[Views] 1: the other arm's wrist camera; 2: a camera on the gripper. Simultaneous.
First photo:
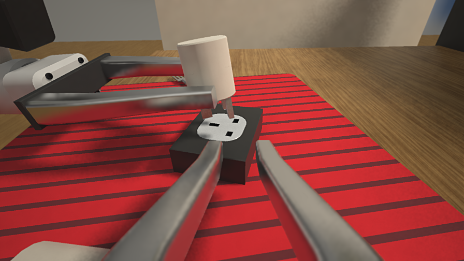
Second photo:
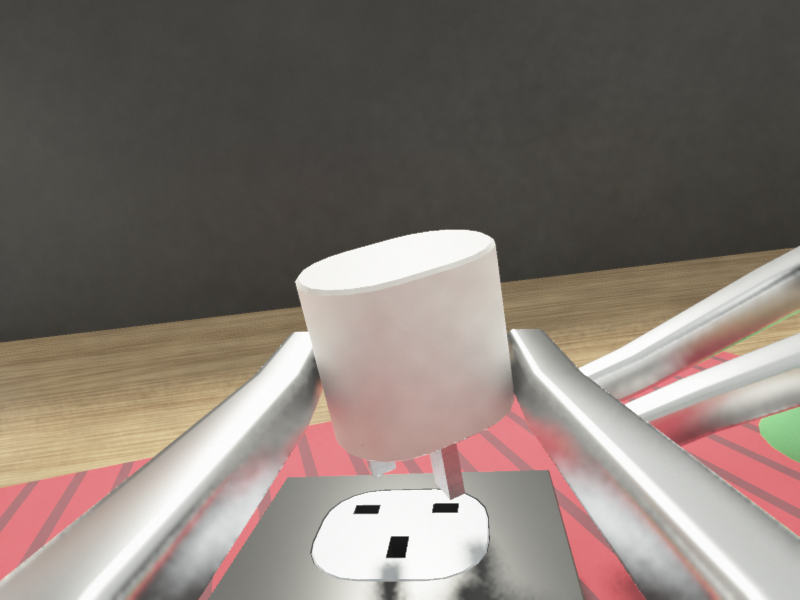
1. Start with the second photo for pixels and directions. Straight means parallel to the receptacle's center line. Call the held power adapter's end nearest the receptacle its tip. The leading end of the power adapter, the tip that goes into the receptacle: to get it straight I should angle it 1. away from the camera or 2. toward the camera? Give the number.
2

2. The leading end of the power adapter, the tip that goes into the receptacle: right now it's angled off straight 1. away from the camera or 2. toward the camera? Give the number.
1

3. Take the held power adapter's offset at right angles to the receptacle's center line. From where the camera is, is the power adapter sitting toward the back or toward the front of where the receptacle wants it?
front

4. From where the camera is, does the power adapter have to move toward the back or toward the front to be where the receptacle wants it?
back

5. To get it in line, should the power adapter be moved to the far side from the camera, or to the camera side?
To the far side from the camera, 2.2 mm.

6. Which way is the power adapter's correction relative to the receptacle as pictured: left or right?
Left

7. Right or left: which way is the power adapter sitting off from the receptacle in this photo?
right

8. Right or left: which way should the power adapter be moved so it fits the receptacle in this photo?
left

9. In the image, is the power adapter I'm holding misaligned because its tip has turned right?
Yes

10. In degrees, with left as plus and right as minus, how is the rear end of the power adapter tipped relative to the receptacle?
+4.9°

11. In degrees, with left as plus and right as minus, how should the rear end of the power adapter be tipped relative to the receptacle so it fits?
-4.9°

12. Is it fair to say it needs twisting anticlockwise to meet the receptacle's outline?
No

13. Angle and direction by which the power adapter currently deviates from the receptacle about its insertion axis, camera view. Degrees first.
29.1° counterclockwise

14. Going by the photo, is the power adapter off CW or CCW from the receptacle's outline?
It's off 29.1° CCW.
